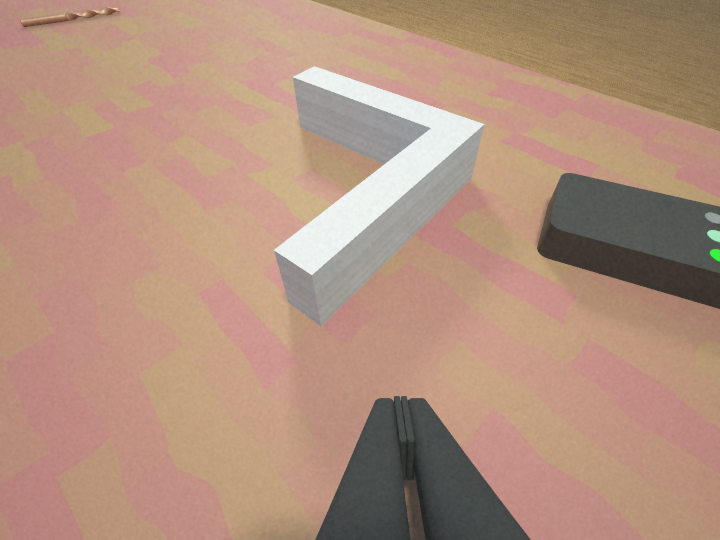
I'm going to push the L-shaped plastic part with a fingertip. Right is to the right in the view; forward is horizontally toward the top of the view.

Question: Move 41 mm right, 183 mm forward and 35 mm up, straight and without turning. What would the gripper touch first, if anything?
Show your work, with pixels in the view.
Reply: Path of the gripper's tip: [400, 413] to [455, 59]
Height above the table: 8 mm to 43 mm
After 88 mm, a finger hits the L-shaped plastic part at [415, 189].
Answer: The L-shaped plastic part

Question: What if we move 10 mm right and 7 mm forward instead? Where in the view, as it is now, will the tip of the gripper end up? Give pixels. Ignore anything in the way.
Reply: [429, 392]
